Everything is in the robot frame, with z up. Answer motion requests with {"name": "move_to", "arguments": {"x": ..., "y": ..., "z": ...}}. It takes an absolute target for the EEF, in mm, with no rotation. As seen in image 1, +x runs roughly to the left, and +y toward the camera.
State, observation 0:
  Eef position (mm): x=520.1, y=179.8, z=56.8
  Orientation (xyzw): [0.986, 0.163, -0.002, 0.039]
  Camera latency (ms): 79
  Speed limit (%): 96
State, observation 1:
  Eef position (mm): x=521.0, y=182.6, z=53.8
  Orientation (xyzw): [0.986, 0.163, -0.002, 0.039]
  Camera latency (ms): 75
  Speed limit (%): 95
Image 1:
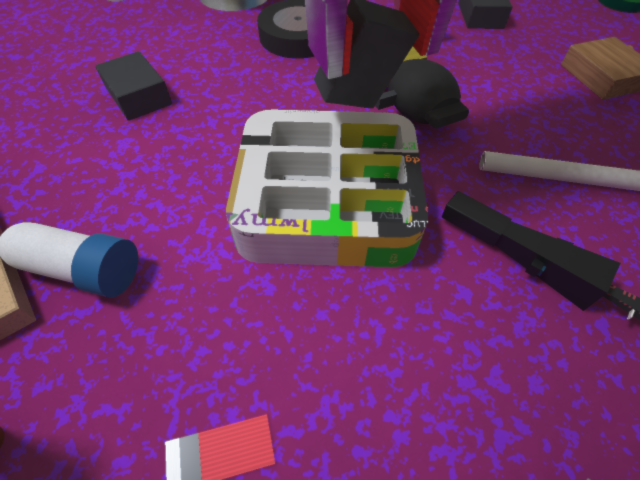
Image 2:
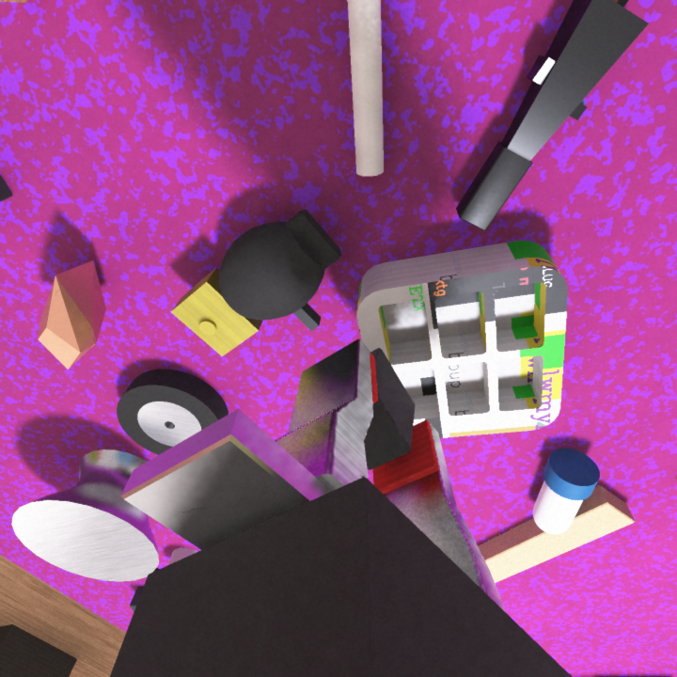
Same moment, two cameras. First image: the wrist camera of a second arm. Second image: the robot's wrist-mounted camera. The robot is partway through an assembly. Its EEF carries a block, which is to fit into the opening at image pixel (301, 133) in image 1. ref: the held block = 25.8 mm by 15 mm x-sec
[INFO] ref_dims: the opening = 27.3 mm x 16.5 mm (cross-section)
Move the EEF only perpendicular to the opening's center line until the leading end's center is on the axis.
{"name": "move_to", "arguments": {"x": 539.8, "y": 192.6, "z": 53.8}}
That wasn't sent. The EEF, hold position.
{"name": "move_to", "arguments": {"x": 521.0, "y": 182.6, "z": 53.8}}
